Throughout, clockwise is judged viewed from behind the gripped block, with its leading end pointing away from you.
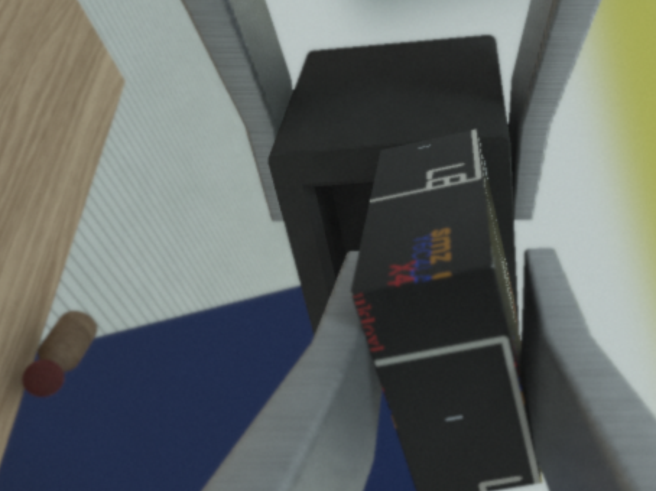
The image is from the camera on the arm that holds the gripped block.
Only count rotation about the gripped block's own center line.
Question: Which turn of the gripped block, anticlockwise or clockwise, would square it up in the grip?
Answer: clockwise
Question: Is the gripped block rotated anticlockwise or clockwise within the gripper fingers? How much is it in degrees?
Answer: 12° anticlockwise
